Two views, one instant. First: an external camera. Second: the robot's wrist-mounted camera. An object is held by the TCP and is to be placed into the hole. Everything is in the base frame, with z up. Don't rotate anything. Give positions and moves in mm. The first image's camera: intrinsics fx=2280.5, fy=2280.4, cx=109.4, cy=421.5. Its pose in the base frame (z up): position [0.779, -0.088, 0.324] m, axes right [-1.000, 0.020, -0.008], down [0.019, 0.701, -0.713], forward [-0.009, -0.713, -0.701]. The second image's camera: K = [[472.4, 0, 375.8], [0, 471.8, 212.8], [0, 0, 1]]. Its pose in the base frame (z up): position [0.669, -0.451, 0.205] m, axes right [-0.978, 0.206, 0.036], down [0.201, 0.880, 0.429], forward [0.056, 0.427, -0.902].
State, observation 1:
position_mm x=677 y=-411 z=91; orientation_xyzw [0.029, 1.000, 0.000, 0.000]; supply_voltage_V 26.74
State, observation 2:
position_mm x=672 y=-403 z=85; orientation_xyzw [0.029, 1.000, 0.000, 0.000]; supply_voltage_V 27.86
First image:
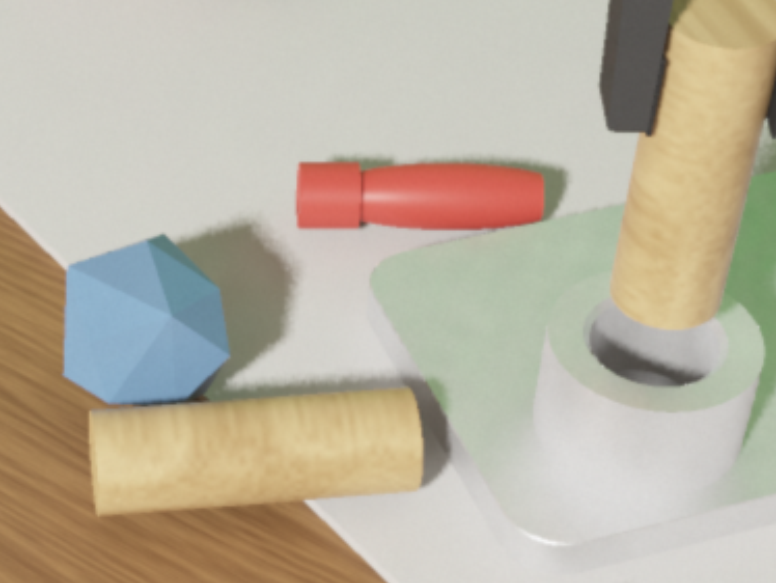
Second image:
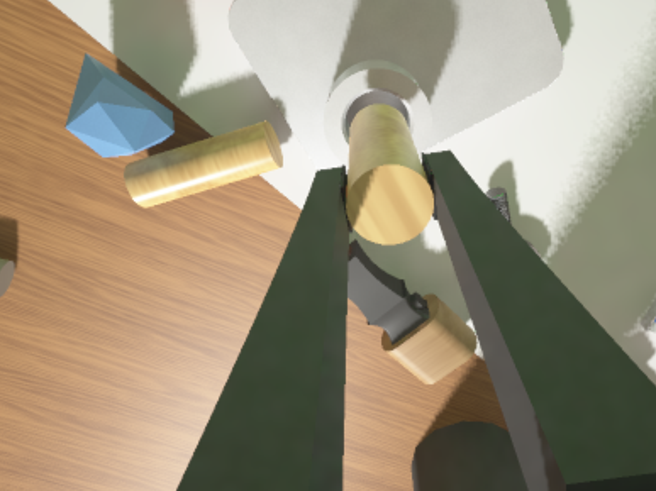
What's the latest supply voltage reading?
27.86 V
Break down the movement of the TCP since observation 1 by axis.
x=-5 y=8 z=-6
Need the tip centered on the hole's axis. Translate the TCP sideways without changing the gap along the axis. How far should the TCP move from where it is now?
x=0 y=0 z=0
